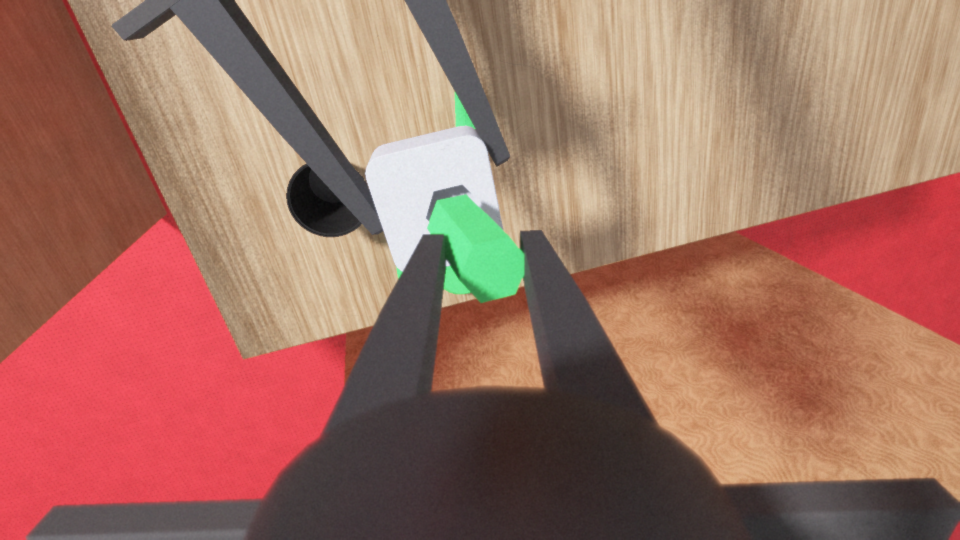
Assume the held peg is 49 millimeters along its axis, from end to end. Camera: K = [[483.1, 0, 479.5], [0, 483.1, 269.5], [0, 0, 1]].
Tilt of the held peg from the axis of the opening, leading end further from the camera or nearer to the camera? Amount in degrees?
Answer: further, 1°
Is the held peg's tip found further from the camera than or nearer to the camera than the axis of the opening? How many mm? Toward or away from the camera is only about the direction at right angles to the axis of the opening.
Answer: nearer, 0.2 mm
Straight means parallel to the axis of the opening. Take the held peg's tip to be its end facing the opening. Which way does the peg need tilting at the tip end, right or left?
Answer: Right
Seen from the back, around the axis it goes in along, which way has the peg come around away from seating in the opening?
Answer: Clockwise
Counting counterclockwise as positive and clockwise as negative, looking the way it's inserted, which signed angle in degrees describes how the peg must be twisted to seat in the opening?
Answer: 6°
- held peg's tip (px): (455, 221)
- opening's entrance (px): (454, 211)
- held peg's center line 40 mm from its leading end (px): (486, 259)
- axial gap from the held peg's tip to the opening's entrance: 12.5 mm
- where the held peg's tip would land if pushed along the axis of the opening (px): (454, 211)
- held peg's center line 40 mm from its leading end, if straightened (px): (461, 265)
